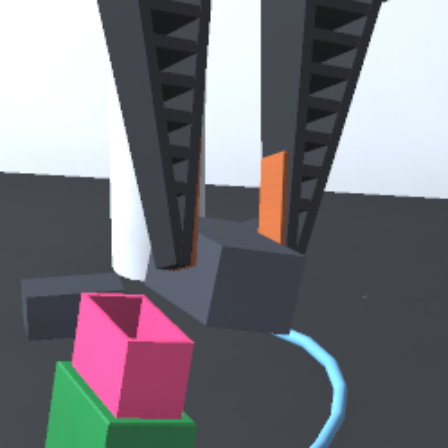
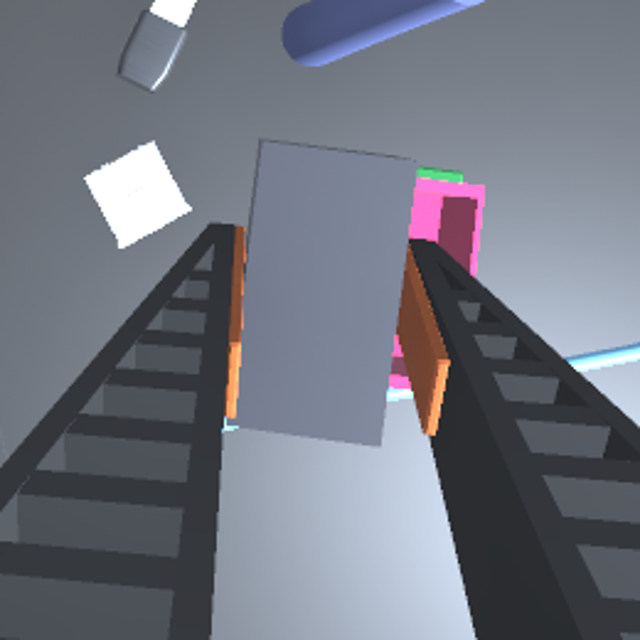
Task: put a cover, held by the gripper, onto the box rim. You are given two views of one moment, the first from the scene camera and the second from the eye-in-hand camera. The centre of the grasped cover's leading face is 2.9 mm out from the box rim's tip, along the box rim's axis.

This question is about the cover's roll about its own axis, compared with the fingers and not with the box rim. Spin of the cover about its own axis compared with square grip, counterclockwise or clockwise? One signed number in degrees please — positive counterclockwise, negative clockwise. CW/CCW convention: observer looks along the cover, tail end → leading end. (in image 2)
-3

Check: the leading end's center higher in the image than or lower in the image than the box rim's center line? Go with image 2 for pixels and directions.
higher

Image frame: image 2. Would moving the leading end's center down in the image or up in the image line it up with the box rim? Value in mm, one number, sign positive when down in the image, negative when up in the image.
3.1

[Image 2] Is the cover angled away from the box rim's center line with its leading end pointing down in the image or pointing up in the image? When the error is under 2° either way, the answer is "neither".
up

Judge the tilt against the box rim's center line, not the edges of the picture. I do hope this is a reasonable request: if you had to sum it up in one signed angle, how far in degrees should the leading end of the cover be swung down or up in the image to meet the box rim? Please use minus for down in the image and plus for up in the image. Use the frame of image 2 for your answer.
-4°

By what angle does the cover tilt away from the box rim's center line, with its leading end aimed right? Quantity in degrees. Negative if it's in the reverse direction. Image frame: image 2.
5

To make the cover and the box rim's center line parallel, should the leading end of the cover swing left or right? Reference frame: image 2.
left

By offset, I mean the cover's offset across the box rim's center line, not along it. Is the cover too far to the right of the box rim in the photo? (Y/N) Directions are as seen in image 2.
N

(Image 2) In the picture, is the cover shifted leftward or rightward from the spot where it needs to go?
It's shifted leftward.
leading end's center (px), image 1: [214, 309]
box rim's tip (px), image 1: [136, 316]
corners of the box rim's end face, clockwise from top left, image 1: [81, 292], [143, 294], [194, 342], [128, 341]
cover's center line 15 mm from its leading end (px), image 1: [225, 256]
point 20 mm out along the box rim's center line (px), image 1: [146, 246]
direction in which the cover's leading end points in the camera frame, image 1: [-0.18, 0.95, 0.26]
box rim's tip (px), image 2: [425, 284]
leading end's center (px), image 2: [310, 270]
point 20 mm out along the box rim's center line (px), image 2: [462, 299]
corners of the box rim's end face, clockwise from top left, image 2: [389, 173], [485, 186], [462, 396], [364, 384]
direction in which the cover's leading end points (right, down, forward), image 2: [0.04, -0.02, 1.00]
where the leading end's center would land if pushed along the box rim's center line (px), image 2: [307, 268]
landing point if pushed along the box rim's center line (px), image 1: [212, 319]
